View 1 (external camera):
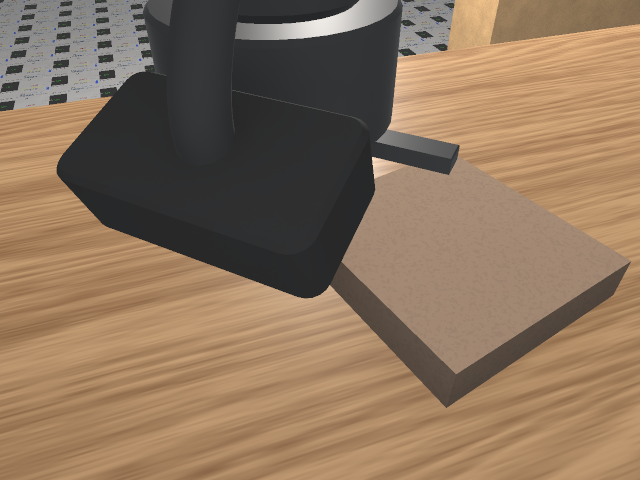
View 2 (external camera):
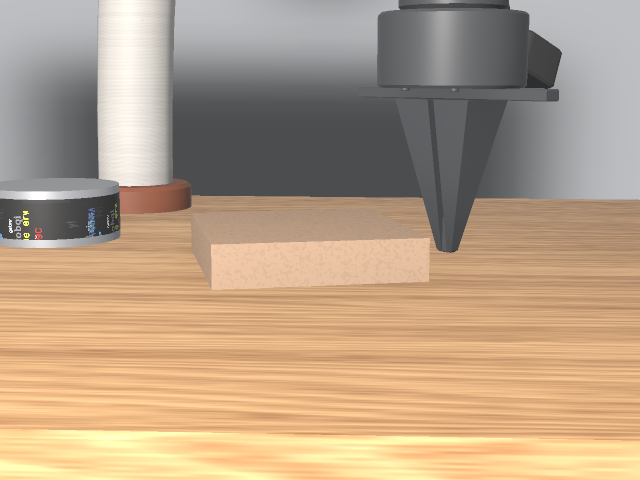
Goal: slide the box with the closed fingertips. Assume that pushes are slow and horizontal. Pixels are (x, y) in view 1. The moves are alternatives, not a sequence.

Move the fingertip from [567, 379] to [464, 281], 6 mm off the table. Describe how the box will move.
It slides along with almost no turn.

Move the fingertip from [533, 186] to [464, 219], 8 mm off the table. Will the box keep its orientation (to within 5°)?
No

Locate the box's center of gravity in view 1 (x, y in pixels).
[447, 252]

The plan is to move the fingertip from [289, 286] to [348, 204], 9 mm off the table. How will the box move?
It slides, and turns clockwise by about 30° (seen from above).

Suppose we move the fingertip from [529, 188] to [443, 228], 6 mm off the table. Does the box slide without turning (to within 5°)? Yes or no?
No

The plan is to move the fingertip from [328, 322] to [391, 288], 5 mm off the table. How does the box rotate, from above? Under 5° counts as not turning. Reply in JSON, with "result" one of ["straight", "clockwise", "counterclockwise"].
{"result": "straight"}
